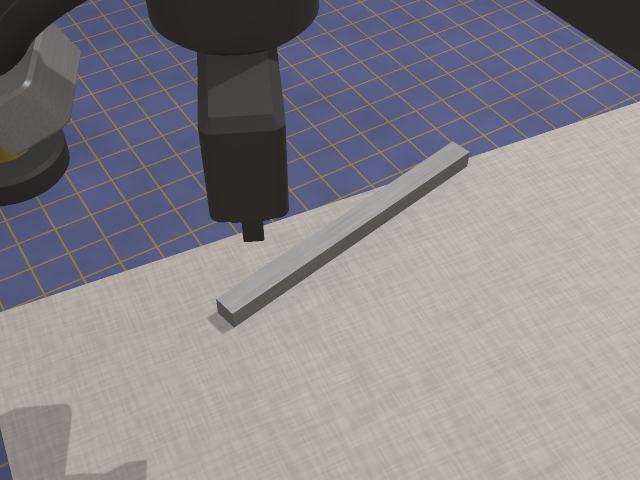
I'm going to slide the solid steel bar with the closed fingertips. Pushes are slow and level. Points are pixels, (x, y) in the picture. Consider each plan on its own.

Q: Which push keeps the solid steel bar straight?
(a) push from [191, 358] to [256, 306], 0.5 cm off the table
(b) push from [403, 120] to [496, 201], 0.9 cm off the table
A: (a)
